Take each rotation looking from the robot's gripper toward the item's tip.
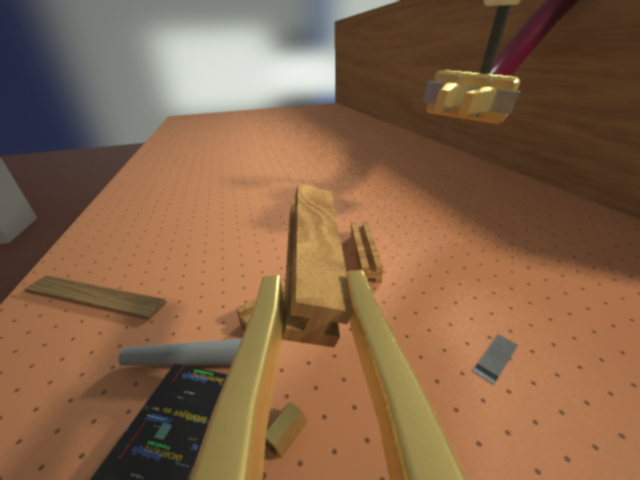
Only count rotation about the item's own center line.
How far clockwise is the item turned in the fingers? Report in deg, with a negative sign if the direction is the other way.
19.3
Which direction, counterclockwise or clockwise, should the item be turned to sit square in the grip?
Counterclockwise
